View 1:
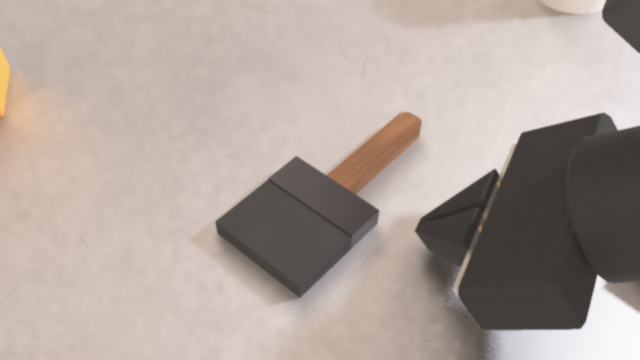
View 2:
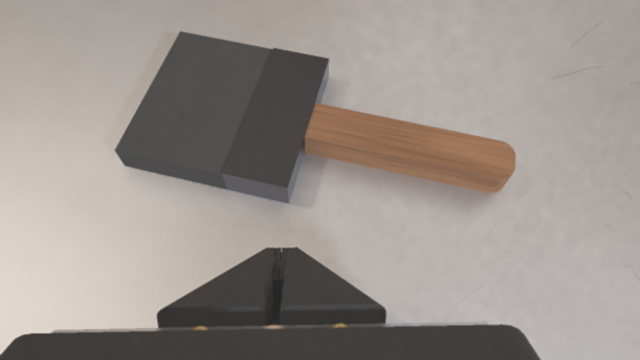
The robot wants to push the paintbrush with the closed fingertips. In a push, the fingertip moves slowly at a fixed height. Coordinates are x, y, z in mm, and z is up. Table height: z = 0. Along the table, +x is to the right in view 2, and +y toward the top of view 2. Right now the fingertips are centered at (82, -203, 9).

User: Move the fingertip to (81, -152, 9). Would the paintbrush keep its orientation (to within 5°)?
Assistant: Yes
